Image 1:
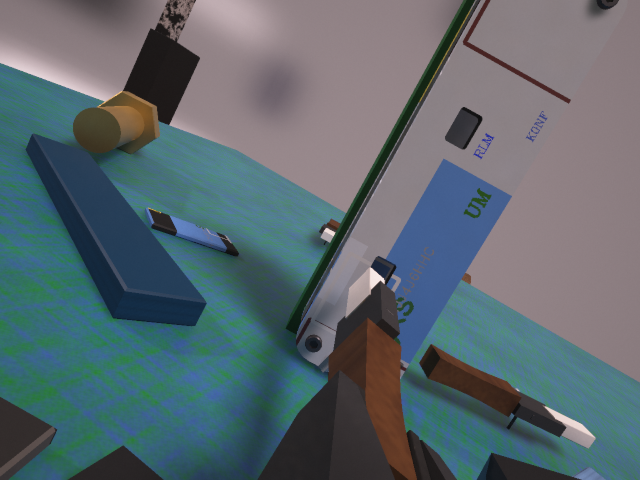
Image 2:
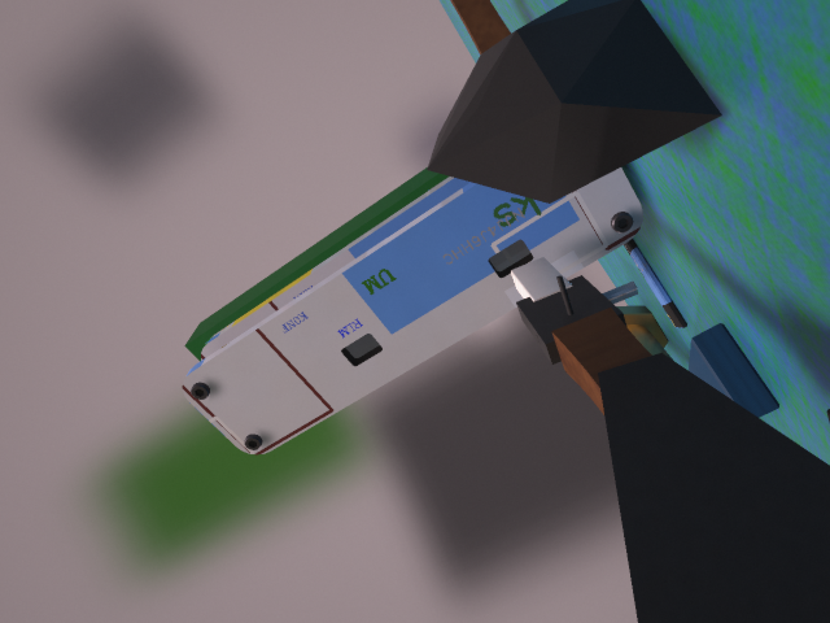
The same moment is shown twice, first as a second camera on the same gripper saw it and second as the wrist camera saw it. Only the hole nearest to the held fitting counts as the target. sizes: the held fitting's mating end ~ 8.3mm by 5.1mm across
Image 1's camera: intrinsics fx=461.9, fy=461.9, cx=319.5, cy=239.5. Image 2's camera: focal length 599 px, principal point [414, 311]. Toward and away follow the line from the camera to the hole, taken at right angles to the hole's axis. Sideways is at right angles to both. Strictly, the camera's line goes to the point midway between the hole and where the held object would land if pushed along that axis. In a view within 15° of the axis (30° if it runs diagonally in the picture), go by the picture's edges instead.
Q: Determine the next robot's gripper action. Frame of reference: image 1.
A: Swing the held fitting's rear end 3 degrees right and 7 degrees up in the image, pivoting on its tip. Turn it 13 degrees counterclockwise, as seen from its rear end. Move the held fitting 3.6 mm right and 0.8 mm up in the image. Then guide it straight in.

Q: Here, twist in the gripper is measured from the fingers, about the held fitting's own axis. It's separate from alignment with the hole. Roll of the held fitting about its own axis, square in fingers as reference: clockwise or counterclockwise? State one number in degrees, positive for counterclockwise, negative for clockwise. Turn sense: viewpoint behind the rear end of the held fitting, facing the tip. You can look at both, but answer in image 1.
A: 0
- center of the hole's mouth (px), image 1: [378, 275]
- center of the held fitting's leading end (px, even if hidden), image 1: [366, 283]
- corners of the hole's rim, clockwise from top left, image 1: [377, 254], [397, 265], [380, 295], [360, 284]
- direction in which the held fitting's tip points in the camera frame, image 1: [0.11, -0.27, 0.96]
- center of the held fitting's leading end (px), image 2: [530, 272]
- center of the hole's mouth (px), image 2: [510, 259]
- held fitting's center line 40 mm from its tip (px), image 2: [598, 351]
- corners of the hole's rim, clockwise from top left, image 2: [486, 259], [521, 238], [534, 258], [500, 279]
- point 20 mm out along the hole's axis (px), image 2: [524, 295]
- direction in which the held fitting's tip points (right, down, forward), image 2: [-0.11, -0.39, 0.91]
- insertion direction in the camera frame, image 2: [0.00, -0.46, 0.89]
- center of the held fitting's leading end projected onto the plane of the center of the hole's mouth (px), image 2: [525, 262]
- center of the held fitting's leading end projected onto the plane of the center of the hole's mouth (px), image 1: [365, 278]

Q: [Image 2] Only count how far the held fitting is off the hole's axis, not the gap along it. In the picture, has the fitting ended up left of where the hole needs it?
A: No

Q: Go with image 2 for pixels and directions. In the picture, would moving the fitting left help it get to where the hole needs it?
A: Yes

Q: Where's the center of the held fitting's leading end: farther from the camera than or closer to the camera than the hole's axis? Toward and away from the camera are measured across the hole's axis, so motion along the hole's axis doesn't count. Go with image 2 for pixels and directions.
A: farther
